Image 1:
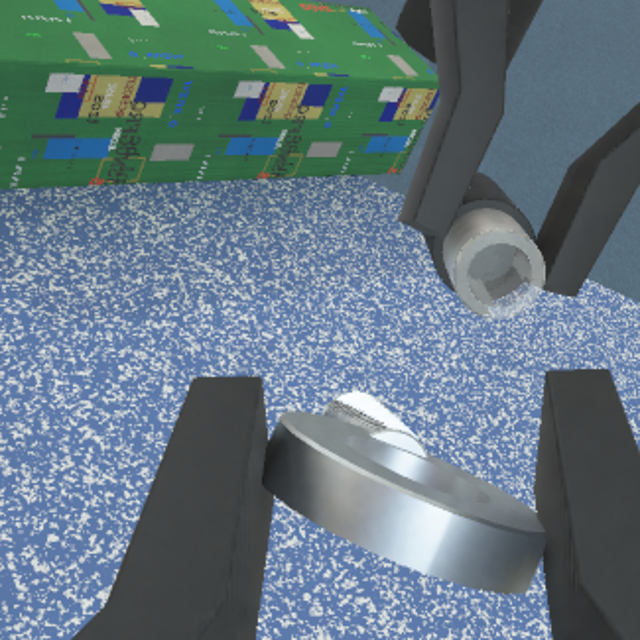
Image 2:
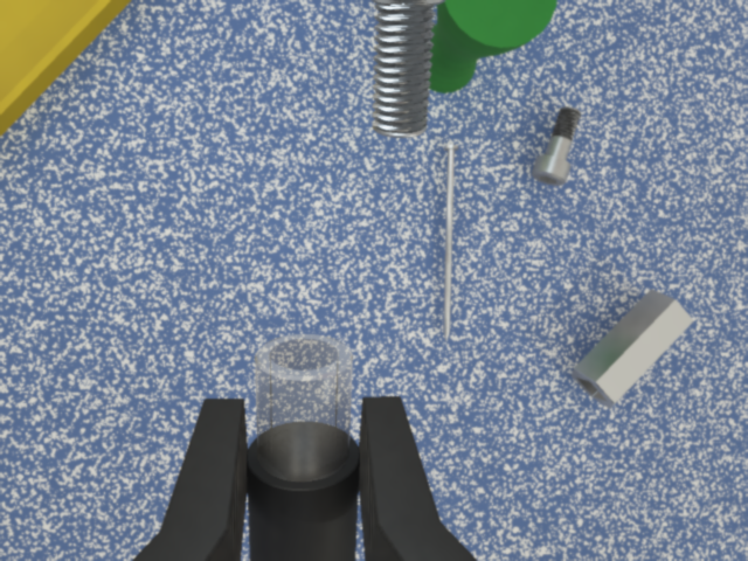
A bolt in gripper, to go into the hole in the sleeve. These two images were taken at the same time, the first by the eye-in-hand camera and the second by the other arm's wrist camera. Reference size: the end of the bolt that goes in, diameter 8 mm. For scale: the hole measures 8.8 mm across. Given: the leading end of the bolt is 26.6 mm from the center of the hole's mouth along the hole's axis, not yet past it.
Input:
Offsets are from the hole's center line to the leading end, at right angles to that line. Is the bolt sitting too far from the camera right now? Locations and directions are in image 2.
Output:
Yes
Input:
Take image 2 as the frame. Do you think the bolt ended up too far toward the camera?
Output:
No
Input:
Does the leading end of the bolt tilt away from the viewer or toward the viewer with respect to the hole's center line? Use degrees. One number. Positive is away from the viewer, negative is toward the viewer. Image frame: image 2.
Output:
13
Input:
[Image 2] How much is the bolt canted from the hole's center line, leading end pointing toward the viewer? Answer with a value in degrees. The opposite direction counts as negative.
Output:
-13
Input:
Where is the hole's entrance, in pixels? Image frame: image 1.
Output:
(500, 275)
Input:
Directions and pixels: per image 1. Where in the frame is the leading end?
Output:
(354, 427)
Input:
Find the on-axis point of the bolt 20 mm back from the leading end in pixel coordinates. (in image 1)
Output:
(387, 472)
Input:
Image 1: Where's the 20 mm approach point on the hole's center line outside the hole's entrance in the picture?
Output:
(525, 318)
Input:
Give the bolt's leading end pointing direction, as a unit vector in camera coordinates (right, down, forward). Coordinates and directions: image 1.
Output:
[-0.31, 0.03, 0.95]
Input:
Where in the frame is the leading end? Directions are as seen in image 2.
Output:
(399, 128)
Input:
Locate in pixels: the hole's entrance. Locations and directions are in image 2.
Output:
(304, 353)
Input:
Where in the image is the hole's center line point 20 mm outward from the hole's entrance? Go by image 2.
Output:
(305, 201)
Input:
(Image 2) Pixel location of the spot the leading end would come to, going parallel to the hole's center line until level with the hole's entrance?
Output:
(389, 302)
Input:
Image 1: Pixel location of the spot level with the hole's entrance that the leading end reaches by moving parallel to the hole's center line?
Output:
(351, 349)
